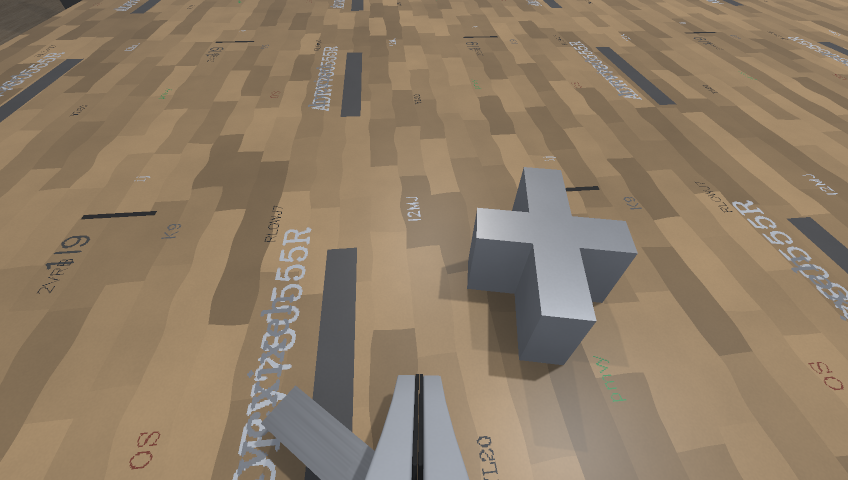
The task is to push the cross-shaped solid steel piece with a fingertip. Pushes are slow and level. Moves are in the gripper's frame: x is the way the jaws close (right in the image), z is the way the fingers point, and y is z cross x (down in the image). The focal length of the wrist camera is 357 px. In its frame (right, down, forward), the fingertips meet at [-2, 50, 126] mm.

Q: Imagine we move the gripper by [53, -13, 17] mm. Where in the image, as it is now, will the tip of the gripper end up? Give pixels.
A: [555, 328]

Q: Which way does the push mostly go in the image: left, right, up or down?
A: right

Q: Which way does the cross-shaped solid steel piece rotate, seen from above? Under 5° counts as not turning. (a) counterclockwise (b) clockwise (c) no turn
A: a
